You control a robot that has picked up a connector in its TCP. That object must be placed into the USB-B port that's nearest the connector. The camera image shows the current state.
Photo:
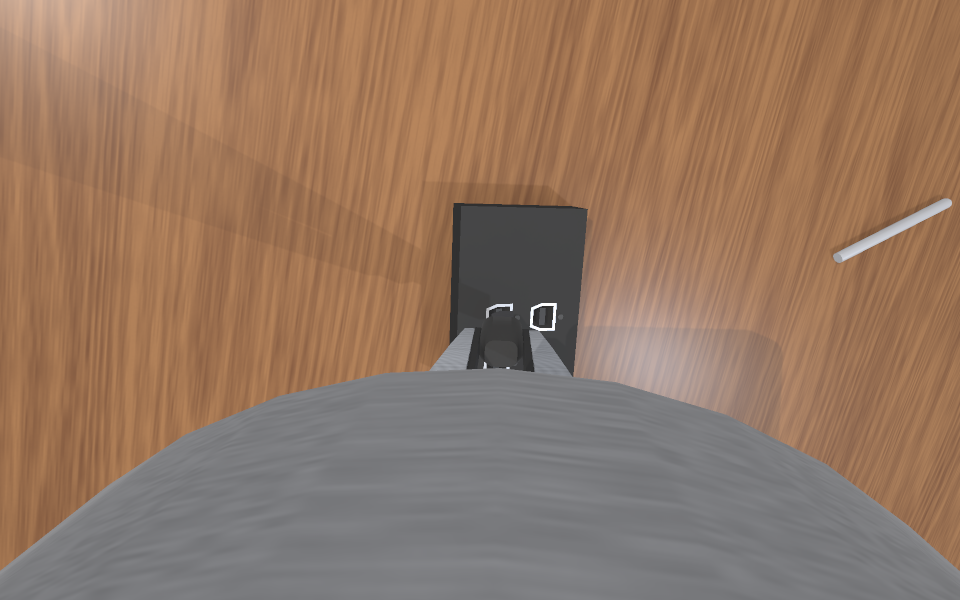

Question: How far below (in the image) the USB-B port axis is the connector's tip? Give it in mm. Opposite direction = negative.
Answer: -1
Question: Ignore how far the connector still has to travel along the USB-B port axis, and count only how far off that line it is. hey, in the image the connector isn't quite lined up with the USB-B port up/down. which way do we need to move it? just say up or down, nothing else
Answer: down
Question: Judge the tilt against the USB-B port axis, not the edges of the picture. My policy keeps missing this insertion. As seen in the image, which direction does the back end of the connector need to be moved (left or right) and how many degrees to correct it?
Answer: Right, 16 degrees
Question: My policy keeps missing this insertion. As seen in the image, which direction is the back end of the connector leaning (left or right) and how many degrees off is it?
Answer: Left, 16 degrees
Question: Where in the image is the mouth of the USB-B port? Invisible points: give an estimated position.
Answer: (499, 318)
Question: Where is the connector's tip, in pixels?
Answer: (502, 322)
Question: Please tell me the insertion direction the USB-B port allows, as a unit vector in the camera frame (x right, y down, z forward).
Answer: [-0.23, -0.24, 0.94]
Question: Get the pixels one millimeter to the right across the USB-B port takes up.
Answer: 2.8
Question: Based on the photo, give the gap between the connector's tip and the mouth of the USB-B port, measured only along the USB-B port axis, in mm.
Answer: 7 mm
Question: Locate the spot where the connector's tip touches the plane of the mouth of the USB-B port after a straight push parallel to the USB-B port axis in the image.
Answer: (496, 316)
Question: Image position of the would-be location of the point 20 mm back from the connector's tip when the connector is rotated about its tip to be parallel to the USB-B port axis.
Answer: (519, 340)
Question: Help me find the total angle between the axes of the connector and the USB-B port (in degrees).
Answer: 16°
